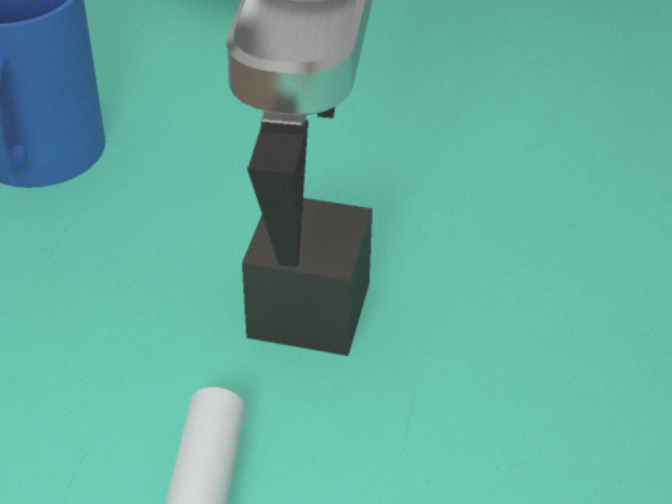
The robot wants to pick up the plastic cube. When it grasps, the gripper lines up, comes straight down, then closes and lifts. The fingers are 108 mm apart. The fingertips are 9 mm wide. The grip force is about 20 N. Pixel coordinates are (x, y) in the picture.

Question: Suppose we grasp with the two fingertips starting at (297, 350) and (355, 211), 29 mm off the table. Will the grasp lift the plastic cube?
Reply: Yes.
